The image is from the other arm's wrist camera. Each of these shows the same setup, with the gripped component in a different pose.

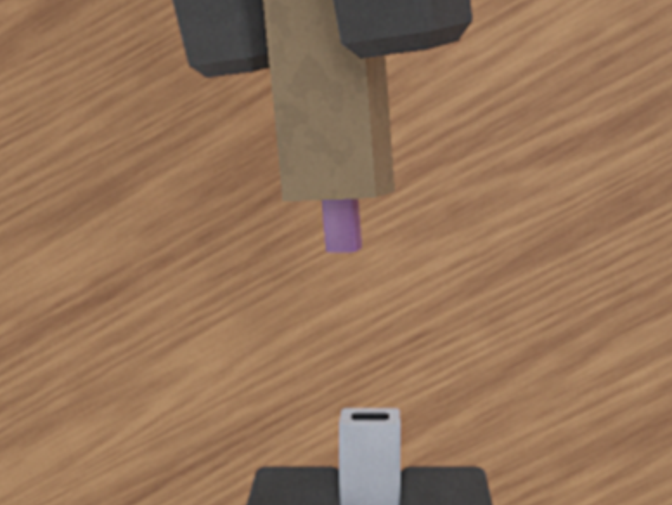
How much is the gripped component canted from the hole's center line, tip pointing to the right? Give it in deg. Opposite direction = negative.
4
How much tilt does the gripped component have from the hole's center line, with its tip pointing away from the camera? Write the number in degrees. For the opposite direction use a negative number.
4
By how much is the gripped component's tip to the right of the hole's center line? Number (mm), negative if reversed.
-3
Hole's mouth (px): [370, 416]
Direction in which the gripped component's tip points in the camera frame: [0.07, 0.99, 0.15]

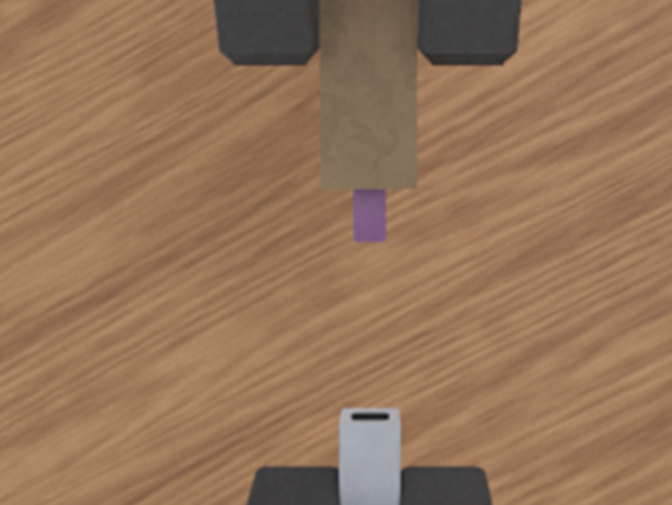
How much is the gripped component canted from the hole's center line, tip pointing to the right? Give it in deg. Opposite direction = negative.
0
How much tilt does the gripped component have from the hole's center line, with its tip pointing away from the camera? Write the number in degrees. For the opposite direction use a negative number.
0
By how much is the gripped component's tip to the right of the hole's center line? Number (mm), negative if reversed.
0
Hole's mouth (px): [370, 416]
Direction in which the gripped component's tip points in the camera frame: [0.00, 1.00, 0.08]

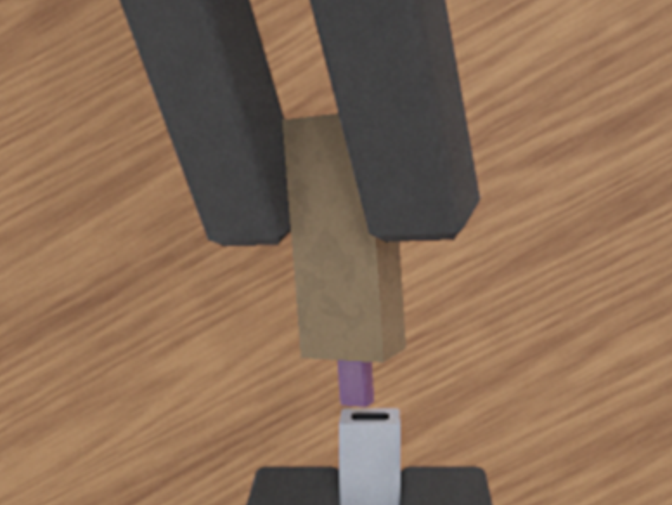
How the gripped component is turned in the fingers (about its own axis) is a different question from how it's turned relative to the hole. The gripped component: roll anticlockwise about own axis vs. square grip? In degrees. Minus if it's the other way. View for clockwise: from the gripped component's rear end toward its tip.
0
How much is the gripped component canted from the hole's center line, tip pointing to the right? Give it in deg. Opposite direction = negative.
4
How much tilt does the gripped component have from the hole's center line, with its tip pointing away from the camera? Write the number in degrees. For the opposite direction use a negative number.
0
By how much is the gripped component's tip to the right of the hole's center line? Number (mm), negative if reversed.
-2
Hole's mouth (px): [370, 416]
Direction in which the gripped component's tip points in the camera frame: [0.06, 0.99, 0.08]

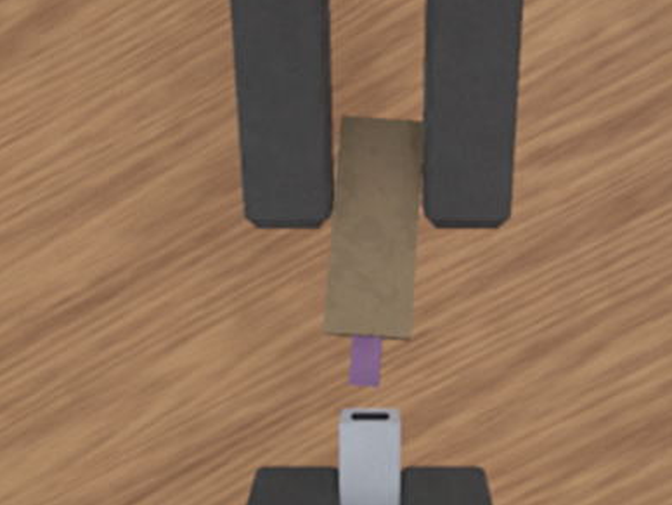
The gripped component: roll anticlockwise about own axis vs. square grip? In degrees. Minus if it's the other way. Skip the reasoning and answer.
1
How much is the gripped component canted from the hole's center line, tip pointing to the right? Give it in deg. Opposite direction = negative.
-4
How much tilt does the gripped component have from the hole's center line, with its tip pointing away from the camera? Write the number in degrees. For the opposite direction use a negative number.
-16
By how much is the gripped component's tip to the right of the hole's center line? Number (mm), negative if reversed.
-1
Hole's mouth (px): [370, 416]
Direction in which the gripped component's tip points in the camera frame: [-0.07, 0.98, -0.20]
